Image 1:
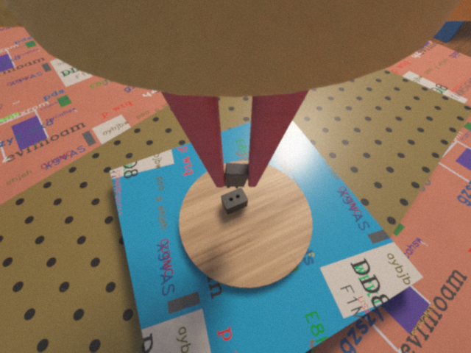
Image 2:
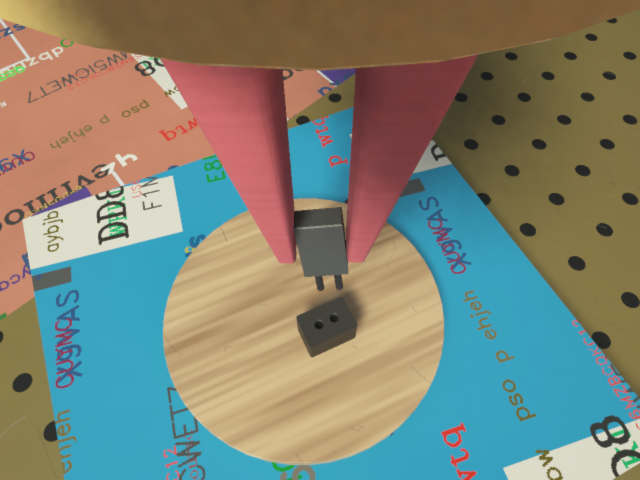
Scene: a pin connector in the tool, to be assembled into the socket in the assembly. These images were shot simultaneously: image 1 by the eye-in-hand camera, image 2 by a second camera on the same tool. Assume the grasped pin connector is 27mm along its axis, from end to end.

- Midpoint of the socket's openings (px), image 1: [234, 197]
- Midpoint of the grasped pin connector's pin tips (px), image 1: [232, 186]
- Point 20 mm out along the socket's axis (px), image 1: [233, 183]
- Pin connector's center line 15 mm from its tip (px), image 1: [235, 177]
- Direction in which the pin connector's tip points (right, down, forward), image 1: [-0.10, 0.36, 0.93]
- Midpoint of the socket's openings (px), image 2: [326, 321]
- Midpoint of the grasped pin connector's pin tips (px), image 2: [330, 287]
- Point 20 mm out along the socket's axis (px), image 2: [326, 293]
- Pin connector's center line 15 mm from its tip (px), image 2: [323, 252]
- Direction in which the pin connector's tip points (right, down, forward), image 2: [0.12, 0.66, 0.74]
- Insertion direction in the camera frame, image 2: [0.01, 0.52, 0.85]
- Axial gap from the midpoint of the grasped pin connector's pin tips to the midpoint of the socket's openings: 19 mm
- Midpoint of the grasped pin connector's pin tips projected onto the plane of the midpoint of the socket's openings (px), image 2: [329, 314]
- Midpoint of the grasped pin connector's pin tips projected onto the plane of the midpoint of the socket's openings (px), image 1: [233, 200]

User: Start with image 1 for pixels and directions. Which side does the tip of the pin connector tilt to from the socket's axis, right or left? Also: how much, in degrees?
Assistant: 6° left

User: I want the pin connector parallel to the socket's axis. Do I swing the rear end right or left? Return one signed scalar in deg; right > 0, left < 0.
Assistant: -6

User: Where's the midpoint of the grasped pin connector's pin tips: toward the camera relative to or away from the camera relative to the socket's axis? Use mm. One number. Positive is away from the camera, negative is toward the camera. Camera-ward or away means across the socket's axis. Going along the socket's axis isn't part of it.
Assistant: -2

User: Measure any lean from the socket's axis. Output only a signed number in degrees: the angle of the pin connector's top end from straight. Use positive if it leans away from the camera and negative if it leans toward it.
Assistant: -10

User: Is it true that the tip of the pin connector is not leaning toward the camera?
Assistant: Yes

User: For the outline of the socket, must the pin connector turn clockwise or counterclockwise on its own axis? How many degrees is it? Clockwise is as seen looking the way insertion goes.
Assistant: 24° counterclockwise

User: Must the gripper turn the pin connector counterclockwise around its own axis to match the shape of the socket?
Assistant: Yes

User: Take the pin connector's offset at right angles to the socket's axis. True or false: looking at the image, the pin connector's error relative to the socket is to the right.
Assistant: False

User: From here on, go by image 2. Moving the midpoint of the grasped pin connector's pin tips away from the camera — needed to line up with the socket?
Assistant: No

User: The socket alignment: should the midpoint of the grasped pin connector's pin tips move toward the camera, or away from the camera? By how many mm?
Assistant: 2 mm toward
